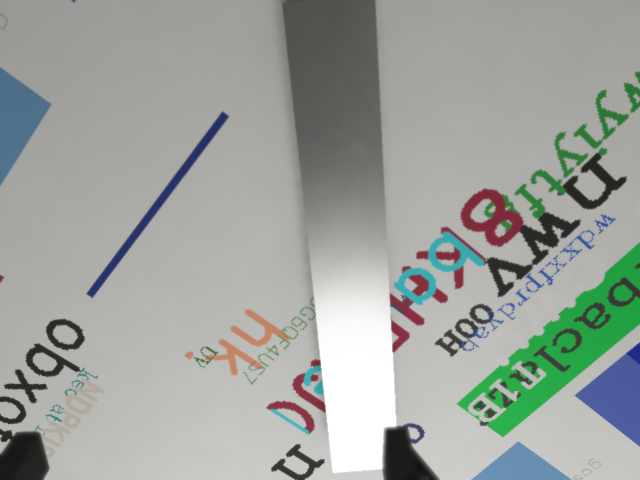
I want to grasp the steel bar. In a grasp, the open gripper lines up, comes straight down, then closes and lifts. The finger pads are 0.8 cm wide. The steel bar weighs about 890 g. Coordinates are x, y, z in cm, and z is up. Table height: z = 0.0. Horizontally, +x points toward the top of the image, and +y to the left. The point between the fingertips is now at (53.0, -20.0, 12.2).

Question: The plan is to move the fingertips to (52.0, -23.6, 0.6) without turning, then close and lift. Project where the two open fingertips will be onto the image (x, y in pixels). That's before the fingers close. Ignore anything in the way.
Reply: (260, 262) and (432, 260)

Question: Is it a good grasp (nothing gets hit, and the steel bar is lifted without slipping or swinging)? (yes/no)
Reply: yes

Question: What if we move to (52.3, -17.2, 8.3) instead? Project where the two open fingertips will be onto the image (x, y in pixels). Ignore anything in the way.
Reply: (14, 366) and (267, 362)

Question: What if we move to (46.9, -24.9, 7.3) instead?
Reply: (288, 478) and (499, 474)

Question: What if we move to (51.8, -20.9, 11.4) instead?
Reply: (109, 462) and (414, 457)

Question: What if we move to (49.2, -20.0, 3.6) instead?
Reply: (166, 360) and (353, 357)

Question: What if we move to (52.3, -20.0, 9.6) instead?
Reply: (95, 397) and (369, 393)

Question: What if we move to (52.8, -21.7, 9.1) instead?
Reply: (161, 369) and (429, 365)
